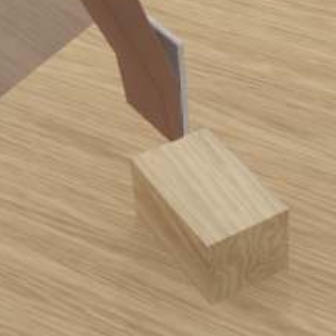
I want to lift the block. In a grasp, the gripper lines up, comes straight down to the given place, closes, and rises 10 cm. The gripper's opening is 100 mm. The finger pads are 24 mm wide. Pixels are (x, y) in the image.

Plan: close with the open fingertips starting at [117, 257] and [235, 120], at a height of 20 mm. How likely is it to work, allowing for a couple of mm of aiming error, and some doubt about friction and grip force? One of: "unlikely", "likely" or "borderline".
likely
